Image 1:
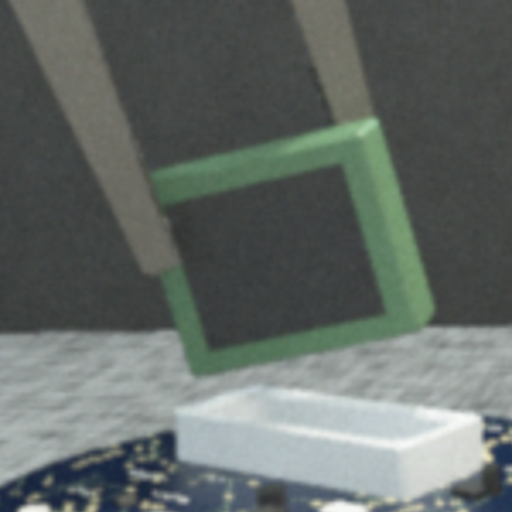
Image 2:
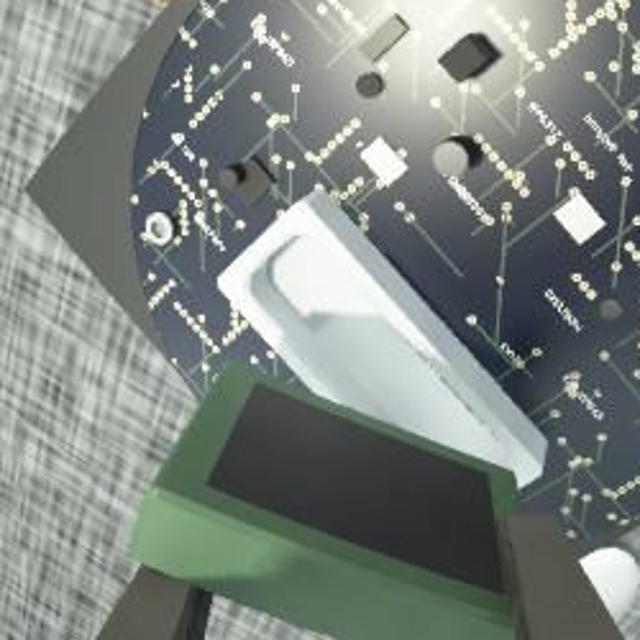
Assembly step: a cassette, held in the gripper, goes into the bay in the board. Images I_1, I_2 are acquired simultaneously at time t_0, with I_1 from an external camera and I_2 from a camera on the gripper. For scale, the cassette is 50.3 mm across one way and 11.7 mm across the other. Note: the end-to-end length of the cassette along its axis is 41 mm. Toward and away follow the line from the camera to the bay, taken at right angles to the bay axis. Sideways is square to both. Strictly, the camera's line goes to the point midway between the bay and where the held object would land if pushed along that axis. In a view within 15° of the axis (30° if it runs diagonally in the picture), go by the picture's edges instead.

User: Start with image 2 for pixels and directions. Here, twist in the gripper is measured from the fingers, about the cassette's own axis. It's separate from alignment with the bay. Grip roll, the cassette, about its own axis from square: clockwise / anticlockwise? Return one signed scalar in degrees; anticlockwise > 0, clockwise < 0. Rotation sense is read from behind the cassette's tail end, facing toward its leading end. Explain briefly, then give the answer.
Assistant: Across its leading end, its midline runs from x=221, y=387 to x=498, y=496
Square in the fingers, that would run from x=215, y=444 to x=513, y=442
So it's rolled about 25° clockwise
Answer: -25

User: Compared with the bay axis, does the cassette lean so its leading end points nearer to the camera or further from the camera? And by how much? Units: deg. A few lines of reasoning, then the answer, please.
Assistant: Leading end at x=362, y=445
30 mm back along its center line: x=344, y=552
If it were straight, that would be at x=295, y=559
The difference has a component of 26.8 px nearer to the camera
At about 5.45 px/mm, that's 26.8 / 5.45 = 4.9 mm
Its tail end leans asin(4.9 / 30) = 9° that way, so its leading end points further from the camera
Answer: Further, 9 degrees

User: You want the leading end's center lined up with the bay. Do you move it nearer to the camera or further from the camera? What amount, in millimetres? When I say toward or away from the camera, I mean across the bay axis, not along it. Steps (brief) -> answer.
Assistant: Image 2: leading end at x=362, y=445, bay at x=377, y=378
Image 1: leading end at x=313, y=346, bay at x=322, y=414
Let g be the gap along the axis, d the offset away from image 2's camera, and s the offset to the right in image 2
s ≈ 3.5 mm
In image 2 it looks 10.5 mm out along the axis: 0.52 g + 0.85 d - 0.02 s = 10.5
In image 1 it looks 13.1 mm out along the axis: 0.97 g + 0.22 d + 0.1 s = 13.1
Solving: g = 12.0 mm, d = 5.1 mm
Answer: Nearer, 5.1 mm

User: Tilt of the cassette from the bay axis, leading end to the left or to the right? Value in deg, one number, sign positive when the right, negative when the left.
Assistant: -9

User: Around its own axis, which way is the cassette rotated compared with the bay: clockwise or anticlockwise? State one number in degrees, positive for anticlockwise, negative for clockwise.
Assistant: +24

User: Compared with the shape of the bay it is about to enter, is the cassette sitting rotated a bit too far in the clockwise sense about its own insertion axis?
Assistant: No

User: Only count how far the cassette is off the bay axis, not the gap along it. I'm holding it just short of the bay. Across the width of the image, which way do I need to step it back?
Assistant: To the left.

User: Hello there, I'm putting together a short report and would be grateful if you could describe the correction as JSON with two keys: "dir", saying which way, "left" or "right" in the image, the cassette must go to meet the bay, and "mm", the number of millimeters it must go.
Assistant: {"dir": "left", "mm": 3.5}

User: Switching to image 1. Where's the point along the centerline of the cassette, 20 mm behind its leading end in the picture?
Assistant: x=284, y=251

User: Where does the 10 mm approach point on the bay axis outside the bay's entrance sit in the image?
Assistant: x=319, y=363

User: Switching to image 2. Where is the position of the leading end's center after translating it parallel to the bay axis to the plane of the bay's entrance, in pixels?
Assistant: x=382, y=410

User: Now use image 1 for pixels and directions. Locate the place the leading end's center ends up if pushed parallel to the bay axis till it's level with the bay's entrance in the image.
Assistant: x=317, y=407

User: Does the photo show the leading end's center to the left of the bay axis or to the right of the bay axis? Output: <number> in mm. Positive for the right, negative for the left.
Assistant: -0.9

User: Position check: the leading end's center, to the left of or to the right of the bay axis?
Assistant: Left

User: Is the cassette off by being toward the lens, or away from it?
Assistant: Away from the lens, 6.1 mm.
